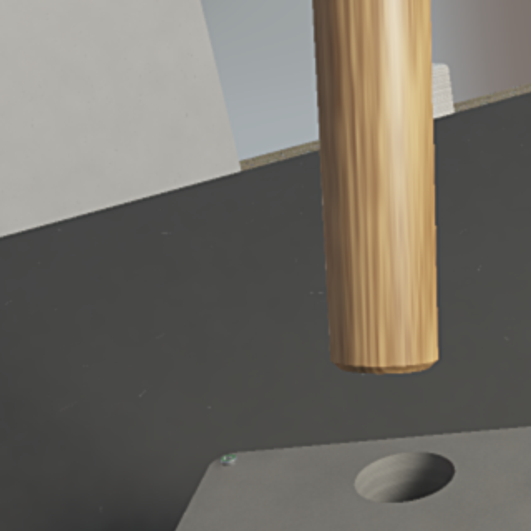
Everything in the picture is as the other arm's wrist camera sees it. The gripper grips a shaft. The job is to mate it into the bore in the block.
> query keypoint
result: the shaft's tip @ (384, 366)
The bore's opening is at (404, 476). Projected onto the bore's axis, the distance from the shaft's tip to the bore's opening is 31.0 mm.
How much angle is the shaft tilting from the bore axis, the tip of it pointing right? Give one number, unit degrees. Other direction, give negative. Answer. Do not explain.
-9

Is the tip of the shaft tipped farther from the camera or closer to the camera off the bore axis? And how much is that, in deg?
14 degrees closer

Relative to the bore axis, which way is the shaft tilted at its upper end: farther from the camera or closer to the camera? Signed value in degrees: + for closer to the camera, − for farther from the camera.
-14

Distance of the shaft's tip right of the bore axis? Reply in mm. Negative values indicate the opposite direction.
0.1

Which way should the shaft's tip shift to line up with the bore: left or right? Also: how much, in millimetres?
0.1 mm left

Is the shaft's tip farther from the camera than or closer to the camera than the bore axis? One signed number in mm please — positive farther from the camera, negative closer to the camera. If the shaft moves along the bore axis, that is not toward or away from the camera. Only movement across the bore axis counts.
-0.1

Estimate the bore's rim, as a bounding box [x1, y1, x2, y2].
[354, 451, 455, 503]

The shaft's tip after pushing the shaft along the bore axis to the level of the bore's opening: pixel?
(405, 476)
